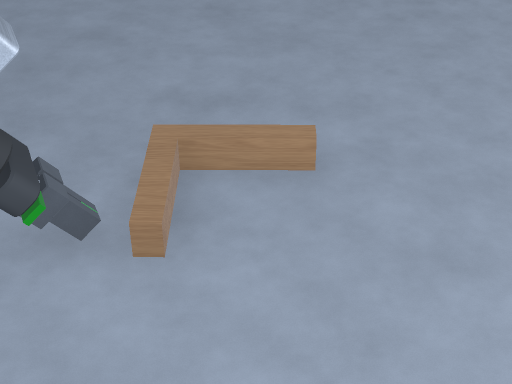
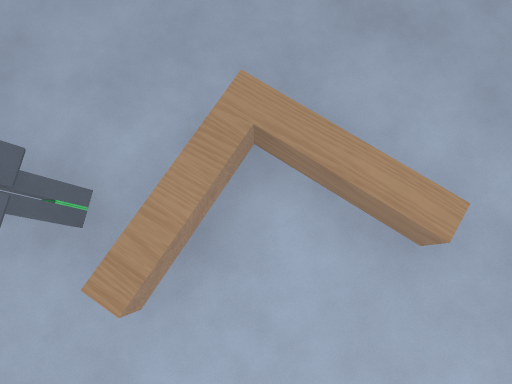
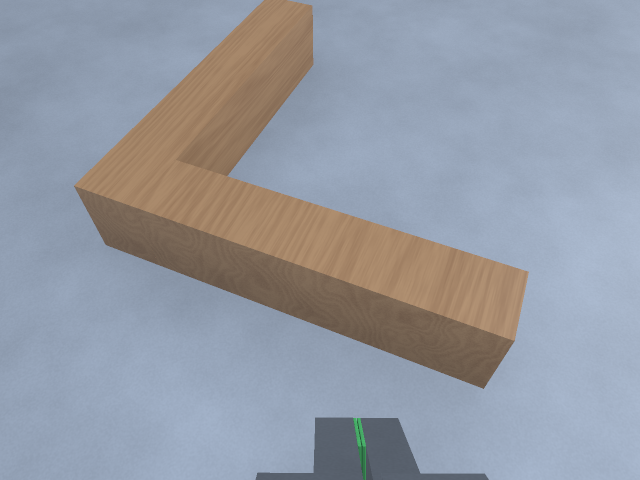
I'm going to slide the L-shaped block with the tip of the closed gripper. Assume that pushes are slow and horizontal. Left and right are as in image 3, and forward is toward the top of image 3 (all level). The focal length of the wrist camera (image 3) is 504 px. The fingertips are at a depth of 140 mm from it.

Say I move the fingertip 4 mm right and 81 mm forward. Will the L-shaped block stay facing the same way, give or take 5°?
No

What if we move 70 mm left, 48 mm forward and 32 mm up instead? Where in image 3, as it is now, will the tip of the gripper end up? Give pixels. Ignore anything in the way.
[112, 252]

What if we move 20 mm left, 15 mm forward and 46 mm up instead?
[277, 331]

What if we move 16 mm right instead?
[413, 459]
